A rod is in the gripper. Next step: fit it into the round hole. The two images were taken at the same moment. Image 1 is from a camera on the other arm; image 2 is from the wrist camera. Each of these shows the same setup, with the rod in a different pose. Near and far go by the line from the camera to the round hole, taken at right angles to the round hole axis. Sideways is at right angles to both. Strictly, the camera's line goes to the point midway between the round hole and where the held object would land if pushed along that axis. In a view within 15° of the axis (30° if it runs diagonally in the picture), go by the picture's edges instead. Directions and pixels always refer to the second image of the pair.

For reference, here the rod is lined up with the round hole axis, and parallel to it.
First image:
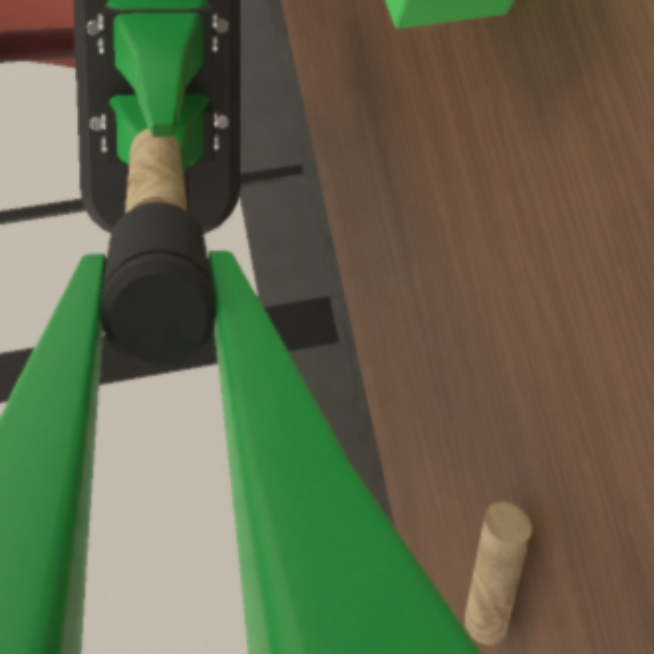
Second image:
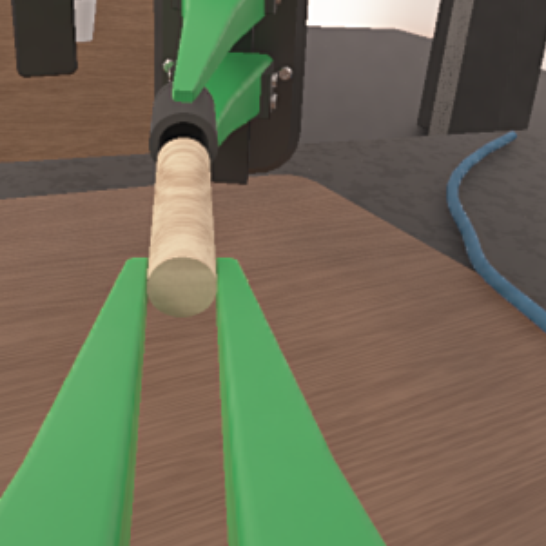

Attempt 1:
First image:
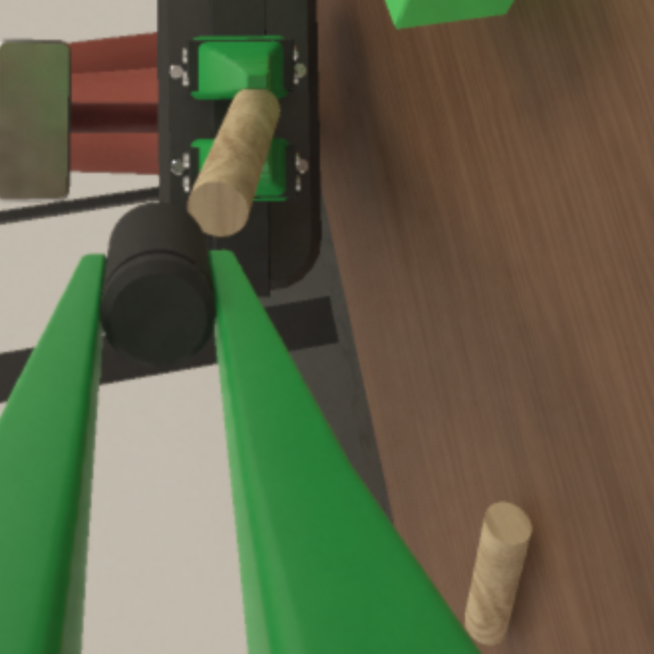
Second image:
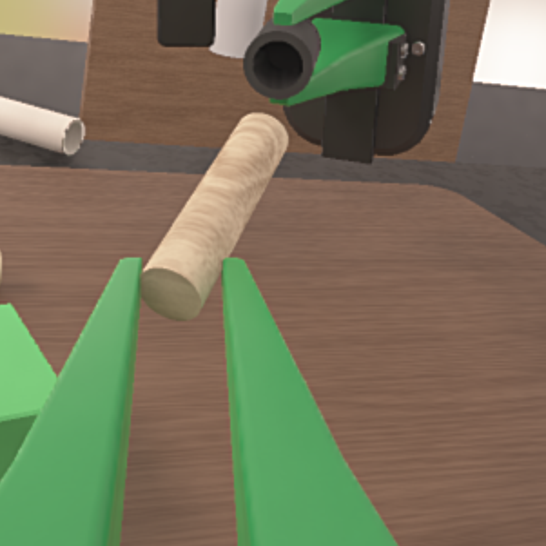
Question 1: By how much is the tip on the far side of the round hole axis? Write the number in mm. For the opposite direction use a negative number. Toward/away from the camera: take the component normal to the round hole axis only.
11.0
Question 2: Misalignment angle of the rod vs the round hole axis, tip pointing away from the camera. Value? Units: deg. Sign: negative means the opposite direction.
-17
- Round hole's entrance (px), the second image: (277, 65)

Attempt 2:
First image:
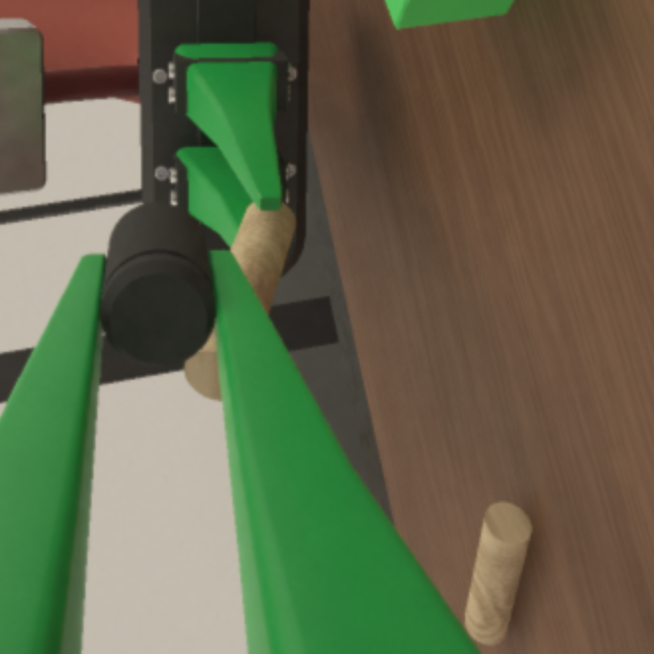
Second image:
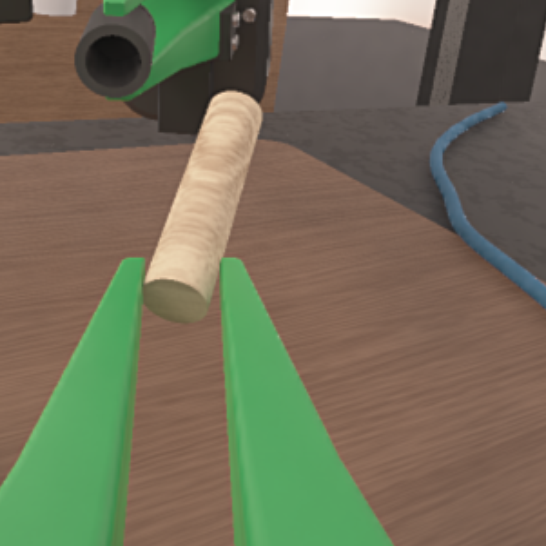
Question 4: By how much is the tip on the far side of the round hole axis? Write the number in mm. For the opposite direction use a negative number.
9.1
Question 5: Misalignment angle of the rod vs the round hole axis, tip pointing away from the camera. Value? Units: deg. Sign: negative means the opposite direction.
-20
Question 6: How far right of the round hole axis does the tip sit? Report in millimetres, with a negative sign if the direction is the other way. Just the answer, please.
27.0
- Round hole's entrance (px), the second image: (113, 61)

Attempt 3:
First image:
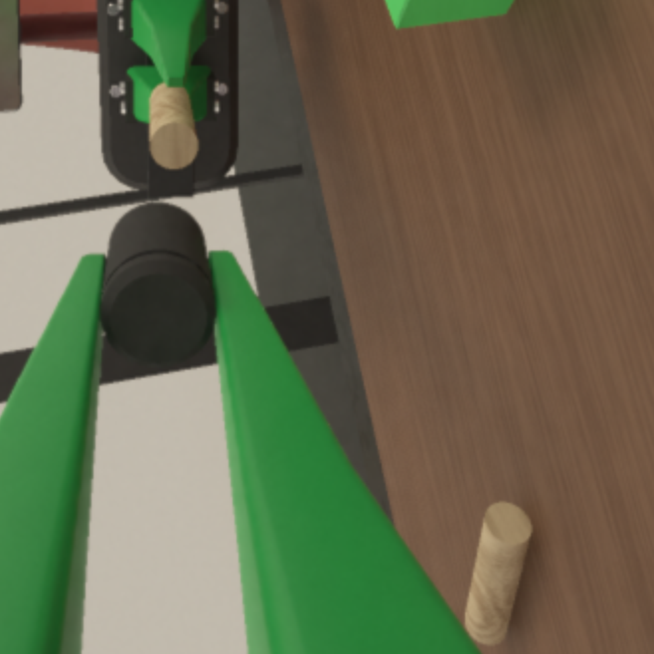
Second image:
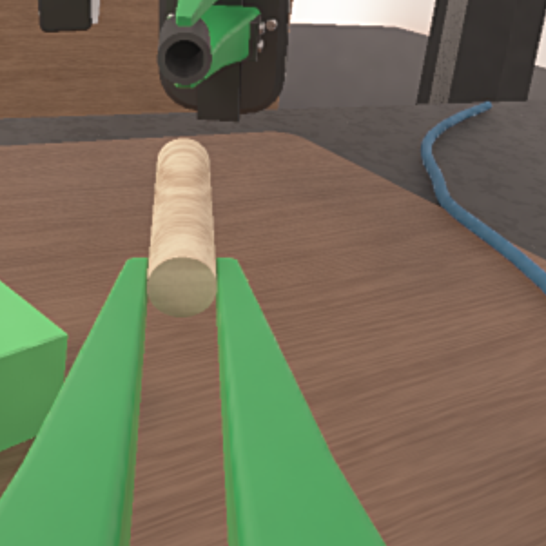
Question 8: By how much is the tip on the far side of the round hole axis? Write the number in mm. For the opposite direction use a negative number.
4.6
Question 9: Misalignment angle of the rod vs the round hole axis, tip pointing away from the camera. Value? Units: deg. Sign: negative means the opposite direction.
0
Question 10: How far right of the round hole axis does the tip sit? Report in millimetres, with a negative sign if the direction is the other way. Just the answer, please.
0.0
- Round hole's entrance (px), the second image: (184, 58)

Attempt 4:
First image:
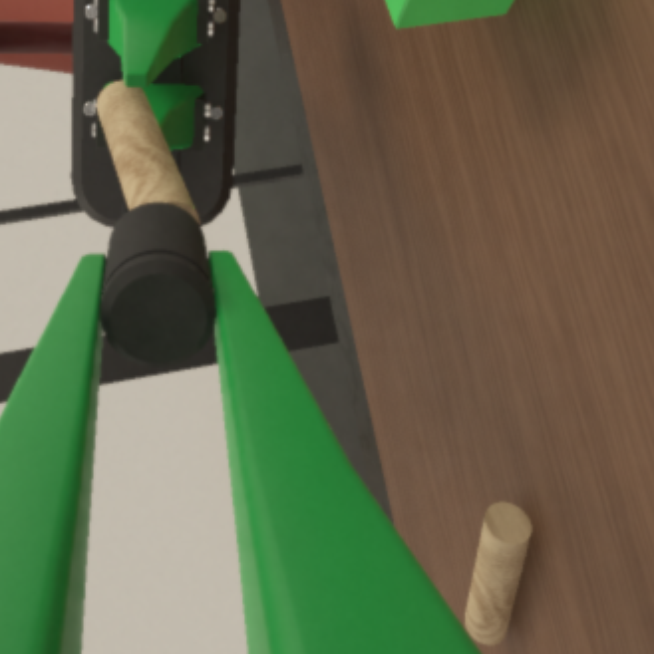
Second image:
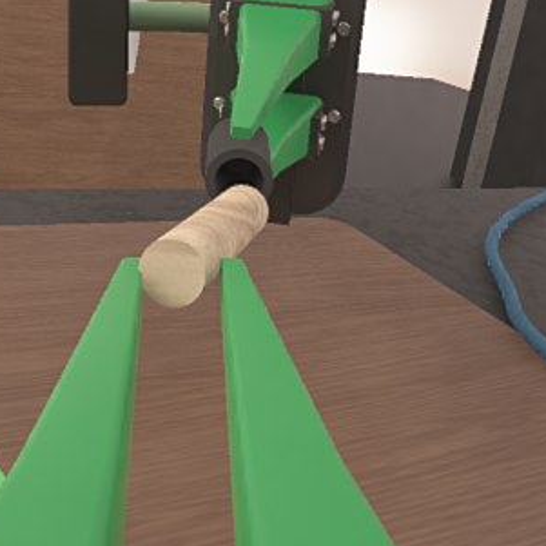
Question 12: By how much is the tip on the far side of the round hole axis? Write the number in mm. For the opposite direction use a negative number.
2.3
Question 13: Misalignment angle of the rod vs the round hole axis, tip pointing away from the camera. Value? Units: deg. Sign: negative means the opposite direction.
13
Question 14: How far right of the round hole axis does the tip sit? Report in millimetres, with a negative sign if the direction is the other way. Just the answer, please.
0.8
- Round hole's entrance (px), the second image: (238, 181)
